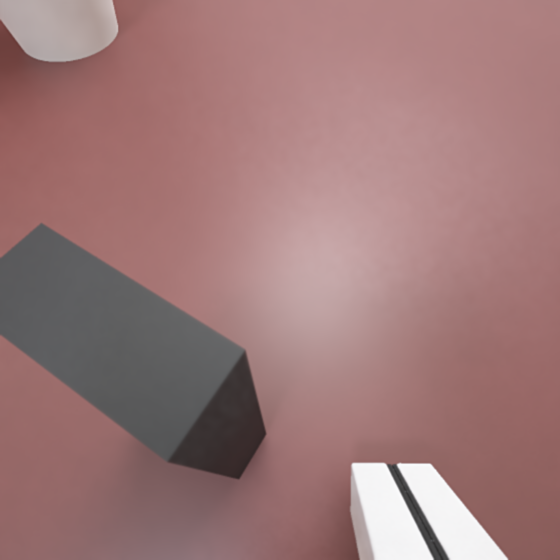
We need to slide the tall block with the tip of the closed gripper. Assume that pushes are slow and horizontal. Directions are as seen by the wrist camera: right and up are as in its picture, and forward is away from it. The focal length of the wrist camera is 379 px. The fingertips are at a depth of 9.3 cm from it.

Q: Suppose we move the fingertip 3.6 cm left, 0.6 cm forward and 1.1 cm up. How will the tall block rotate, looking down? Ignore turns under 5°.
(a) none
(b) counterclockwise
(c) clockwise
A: a
